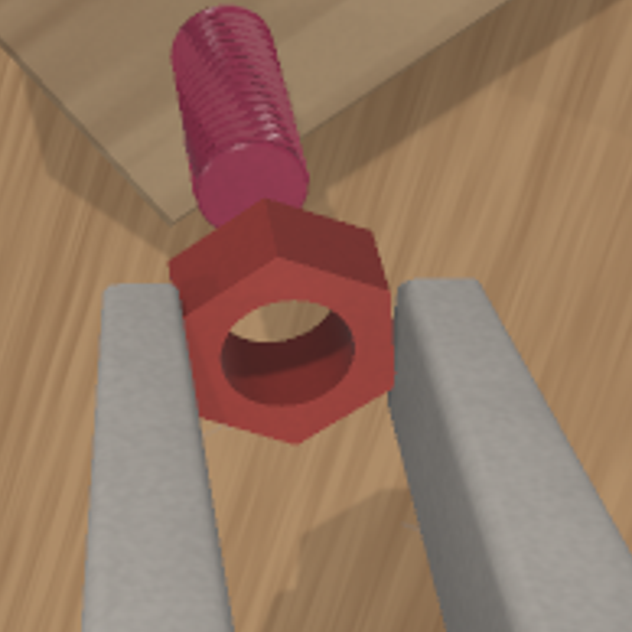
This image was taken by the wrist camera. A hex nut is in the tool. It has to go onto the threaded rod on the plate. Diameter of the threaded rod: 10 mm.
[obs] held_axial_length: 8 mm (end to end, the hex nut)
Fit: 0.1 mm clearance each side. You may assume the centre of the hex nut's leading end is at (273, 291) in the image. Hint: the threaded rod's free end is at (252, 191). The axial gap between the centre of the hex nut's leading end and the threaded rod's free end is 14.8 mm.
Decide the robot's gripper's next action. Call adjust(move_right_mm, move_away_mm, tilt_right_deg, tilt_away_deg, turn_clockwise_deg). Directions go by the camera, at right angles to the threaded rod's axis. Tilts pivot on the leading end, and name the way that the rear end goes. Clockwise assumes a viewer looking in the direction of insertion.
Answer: adjust(0.0, 0.0, 0, 0, 0)
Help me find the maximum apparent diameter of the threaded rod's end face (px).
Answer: 114
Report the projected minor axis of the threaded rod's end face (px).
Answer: 93
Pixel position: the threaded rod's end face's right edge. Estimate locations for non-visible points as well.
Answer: (308, 179)
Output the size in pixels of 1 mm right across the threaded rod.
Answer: 11.9
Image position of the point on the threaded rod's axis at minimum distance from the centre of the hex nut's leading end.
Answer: (273, 290)
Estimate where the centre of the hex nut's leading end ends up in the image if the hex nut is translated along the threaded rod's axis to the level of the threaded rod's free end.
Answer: (252, 192)
